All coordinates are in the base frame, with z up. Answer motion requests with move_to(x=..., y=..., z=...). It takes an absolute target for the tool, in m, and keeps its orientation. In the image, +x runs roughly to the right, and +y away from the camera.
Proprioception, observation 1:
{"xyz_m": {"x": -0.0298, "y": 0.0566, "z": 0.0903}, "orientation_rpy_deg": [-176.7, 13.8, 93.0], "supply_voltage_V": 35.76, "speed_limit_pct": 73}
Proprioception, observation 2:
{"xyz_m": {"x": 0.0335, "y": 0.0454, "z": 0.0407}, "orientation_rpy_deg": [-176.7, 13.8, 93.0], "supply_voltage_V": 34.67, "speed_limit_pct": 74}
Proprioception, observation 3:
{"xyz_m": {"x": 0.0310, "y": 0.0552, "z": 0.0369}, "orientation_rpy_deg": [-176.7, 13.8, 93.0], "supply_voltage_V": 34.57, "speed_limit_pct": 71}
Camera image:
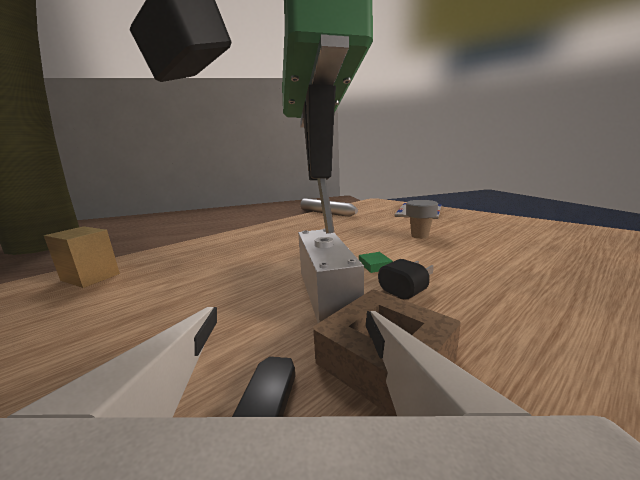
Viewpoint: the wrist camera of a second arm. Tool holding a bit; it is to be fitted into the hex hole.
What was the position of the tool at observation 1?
{"x": -0.0298, "y": 0.0566, "z": 0.0903}

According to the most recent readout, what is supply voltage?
34.57 V
